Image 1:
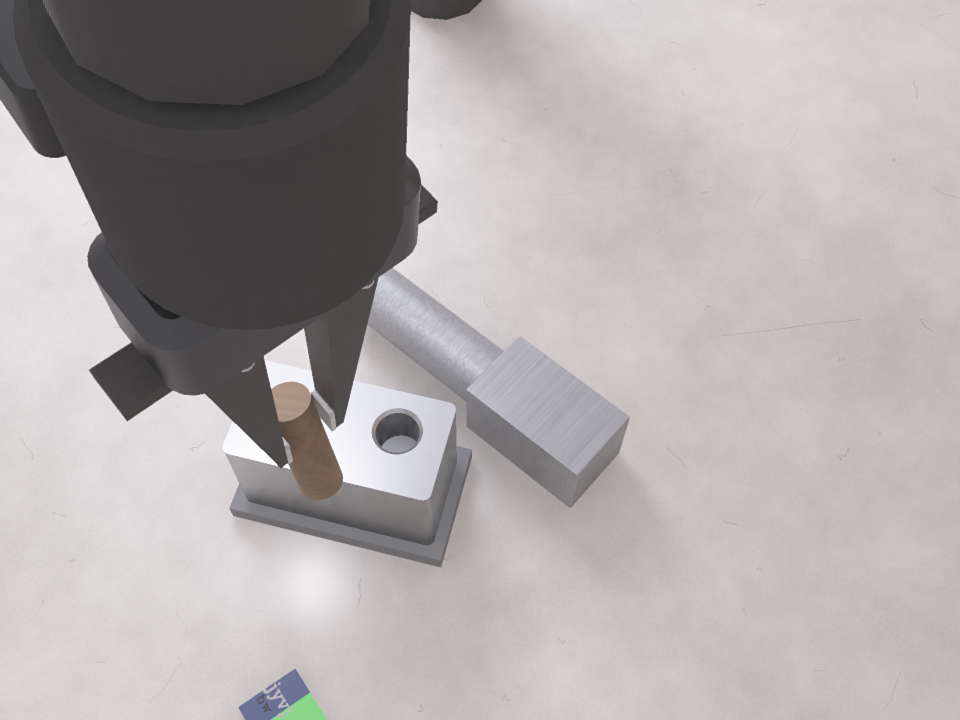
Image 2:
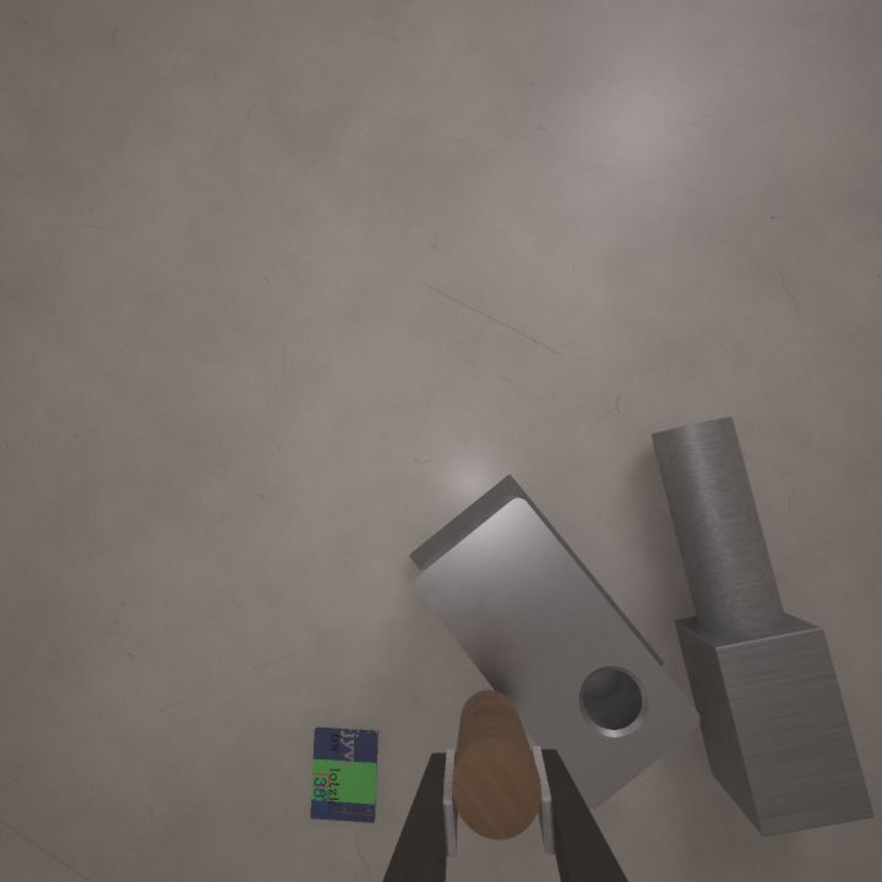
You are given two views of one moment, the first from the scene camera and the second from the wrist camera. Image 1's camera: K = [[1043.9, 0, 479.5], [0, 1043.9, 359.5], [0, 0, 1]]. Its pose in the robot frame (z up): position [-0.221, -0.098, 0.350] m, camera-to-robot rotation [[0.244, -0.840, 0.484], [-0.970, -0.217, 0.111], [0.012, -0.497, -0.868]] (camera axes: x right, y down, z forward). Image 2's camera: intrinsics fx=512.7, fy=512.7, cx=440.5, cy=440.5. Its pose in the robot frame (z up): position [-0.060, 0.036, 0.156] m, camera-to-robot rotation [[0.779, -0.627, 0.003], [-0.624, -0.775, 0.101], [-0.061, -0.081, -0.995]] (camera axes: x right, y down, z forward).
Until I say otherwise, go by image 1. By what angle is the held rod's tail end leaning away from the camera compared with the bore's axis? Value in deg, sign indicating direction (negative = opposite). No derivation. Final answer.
+10.6
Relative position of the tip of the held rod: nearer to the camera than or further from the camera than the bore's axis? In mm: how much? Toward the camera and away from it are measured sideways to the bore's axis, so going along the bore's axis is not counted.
16.0 mm nearer
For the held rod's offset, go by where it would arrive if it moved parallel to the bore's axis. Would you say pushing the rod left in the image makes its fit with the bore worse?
Yes
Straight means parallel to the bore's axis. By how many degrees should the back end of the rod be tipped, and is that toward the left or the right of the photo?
4.9°, toward the right.
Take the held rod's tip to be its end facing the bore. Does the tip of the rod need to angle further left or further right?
Further left
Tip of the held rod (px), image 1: (321, 480)
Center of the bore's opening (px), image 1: (397, 431)
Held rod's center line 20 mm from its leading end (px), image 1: (306, 448)
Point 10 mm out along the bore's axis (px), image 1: (395, 418)
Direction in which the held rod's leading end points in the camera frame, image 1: [0.12, 0.62, 0.77]
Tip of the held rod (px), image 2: (489, 722)
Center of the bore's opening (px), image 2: (613, 701)
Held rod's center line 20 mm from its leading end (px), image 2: (492, 744)
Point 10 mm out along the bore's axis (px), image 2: (624, 718)
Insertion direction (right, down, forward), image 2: [0.06, 0.08, 0.99]
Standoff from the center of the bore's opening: 7.4 mm
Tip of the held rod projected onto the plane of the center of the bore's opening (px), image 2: (489, 710)
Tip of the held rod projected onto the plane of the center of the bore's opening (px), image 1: (323, 489)
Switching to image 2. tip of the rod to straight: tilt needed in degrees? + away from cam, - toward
-11.2°
